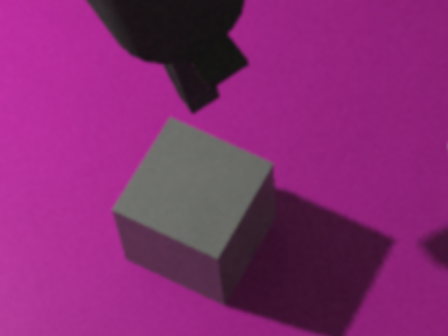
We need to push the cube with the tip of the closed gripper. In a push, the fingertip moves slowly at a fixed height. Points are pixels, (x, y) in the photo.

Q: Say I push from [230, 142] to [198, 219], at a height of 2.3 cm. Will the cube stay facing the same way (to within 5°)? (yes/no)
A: yes
